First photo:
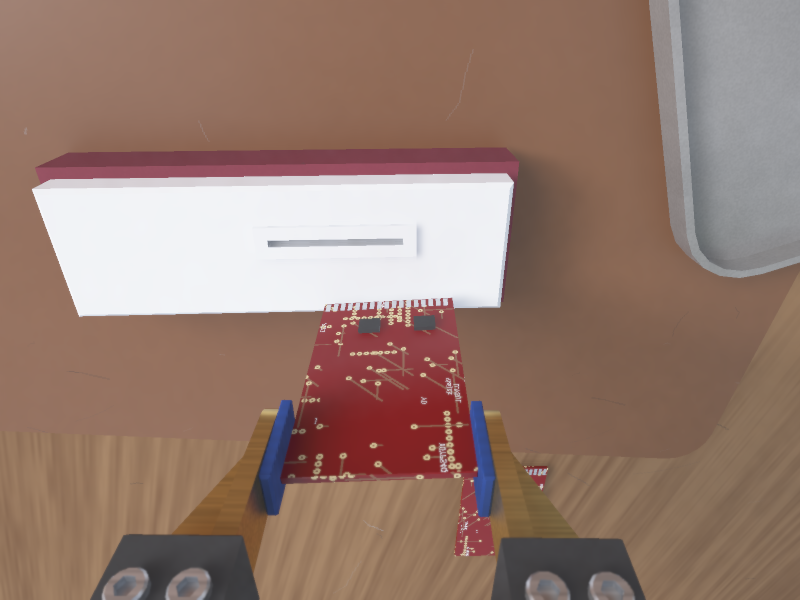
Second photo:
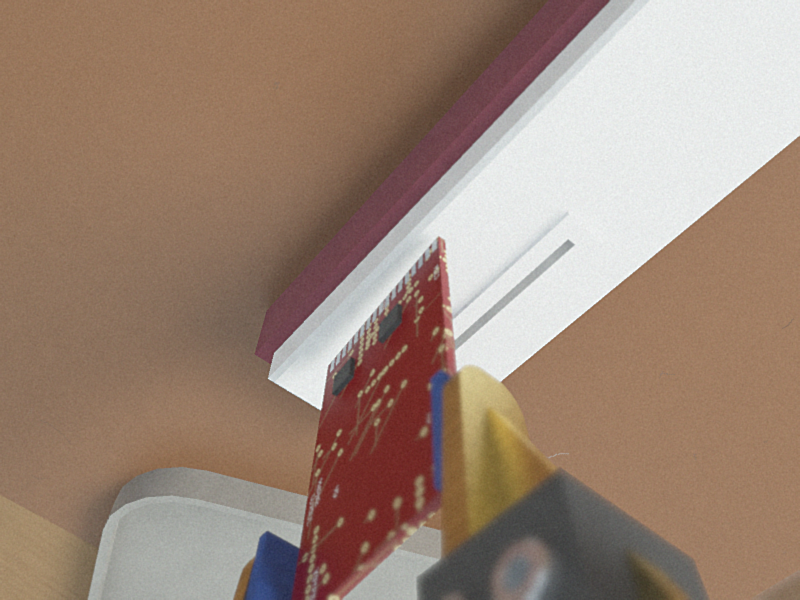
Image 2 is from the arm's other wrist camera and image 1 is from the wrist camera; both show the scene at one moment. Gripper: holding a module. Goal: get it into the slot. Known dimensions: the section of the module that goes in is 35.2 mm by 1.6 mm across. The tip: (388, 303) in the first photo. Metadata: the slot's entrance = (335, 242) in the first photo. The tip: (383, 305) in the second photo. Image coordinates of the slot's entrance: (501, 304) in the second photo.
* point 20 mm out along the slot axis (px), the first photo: (329, 277)
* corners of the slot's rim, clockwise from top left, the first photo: (267, 240), (403, 238), (403, 245), (268, 247)
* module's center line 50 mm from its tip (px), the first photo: (380, 439)
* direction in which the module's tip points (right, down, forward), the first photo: [0.01, -0.52, 0.85]
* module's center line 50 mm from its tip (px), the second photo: (372, 509)
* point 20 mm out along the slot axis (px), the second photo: (512, 373)
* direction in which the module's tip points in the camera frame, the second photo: [0.01, -0.52, 0.85]
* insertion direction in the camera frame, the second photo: [0.02, -0.57, 0.82]
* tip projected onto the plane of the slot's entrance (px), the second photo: (384, 299)
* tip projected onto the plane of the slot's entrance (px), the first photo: (388, 299)
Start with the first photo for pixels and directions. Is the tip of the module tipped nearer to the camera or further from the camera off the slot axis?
nearer
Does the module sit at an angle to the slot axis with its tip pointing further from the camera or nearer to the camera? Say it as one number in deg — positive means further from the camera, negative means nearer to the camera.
-2
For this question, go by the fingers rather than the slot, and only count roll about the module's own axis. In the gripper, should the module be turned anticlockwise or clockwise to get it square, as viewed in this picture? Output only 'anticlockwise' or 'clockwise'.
clockwise
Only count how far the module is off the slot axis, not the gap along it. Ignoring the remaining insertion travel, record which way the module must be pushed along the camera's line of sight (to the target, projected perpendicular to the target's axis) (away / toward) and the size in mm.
Toward, 16.1 mm
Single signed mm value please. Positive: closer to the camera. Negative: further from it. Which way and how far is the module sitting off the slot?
-16.1
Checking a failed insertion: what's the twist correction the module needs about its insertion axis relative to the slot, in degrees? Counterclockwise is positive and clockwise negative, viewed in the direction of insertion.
-4°
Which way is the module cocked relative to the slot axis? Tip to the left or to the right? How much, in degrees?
right, 3°
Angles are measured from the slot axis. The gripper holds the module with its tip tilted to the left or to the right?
The tip is tilted to the right.
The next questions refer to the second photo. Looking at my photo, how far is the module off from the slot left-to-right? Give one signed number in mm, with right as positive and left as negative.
-22.0 mm
